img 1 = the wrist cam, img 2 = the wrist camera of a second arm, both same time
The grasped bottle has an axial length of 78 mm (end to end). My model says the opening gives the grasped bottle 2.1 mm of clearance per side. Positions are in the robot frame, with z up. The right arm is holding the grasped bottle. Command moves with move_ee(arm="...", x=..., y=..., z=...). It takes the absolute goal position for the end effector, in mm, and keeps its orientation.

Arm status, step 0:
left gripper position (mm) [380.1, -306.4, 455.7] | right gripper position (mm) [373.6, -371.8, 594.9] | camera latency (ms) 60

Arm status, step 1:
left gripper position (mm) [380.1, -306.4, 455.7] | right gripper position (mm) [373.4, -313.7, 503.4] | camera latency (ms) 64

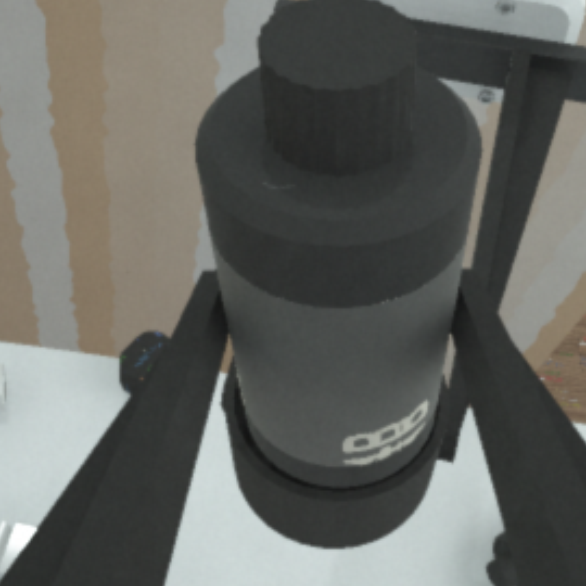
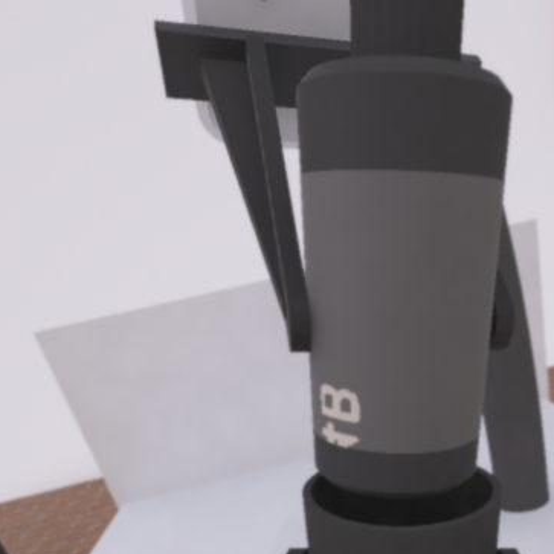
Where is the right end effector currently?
[373.4, -313.7, 503.4]
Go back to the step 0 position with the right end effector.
move_ee(arm="right", x=373.6, y=-371.8, z=594.9)
